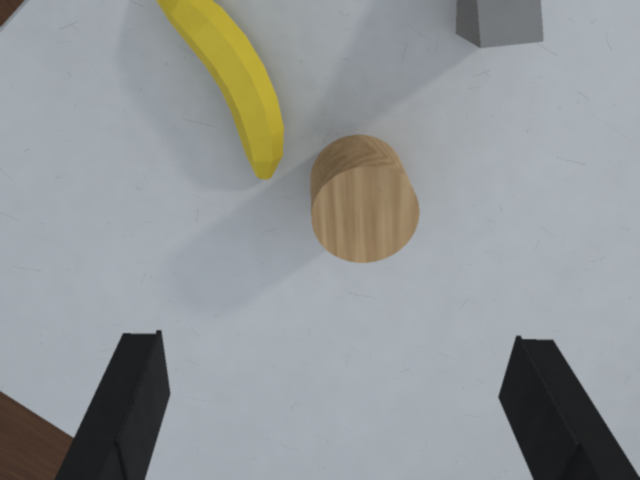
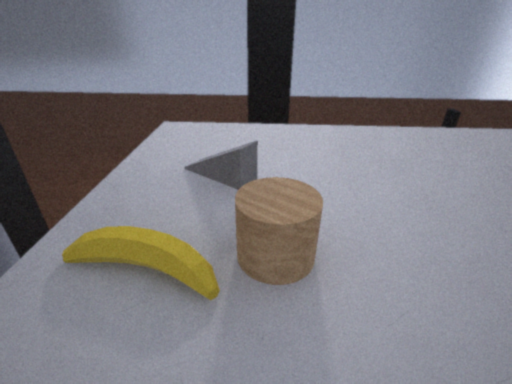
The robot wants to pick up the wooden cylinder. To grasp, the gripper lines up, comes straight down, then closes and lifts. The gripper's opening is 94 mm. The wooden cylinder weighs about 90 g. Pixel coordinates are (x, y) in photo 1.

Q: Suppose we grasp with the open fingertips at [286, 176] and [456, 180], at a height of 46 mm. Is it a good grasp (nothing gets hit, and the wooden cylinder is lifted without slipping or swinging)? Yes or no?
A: Yes
